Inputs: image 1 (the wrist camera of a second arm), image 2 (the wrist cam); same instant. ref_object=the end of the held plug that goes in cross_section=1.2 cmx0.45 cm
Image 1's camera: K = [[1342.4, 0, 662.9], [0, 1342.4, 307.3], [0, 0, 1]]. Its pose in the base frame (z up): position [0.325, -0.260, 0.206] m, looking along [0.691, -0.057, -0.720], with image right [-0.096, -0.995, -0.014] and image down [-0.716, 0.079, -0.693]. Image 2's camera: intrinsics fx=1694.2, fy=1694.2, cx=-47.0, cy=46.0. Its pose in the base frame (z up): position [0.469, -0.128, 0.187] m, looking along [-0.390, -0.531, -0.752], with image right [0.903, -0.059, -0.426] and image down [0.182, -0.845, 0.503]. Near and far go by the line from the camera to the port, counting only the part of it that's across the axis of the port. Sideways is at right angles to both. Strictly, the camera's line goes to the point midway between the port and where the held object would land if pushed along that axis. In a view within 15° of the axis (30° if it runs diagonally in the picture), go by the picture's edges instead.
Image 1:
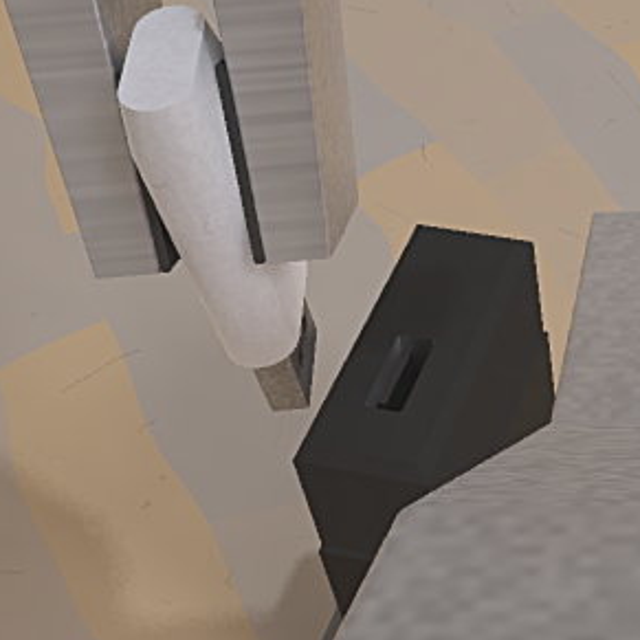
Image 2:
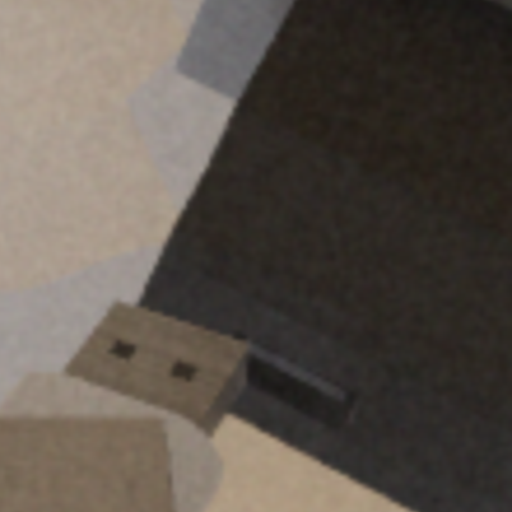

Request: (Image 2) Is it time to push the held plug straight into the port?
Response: Not yet. Swing the held plug's rear end 5 deg to the right, pivoting on its tip. Twist it 18 deg clockwise, as seen from its rear end. Move the held plug 9.7 mm to the right and 8.4 mm further from the camera. Then slide it straight in.
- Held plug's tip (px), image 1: (295, 370)
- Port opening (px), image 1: (400, 372)
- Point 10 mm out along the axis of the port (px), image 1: (387, 319)
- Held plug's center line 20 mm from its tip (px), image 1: (249, 261)
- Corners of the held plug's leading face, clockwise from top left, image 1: (281, 332), (318, 329), (309, 409), (271, 412)
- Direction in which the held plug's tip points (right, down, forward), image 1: [0.04, 0.63, 0.78]
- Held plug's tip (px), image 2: (180, 340)
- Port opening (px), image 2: (288, 382)
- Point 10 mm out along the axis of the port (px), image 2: (255, 459)
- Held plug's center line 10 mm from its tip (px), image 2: (129, 414)
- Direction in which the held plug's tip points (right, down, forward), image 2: [0.50, -0.46, 0.73]
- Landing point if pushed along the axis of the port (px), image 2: (216, 270)
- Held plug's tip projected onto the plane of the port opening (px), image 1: (311, 420)
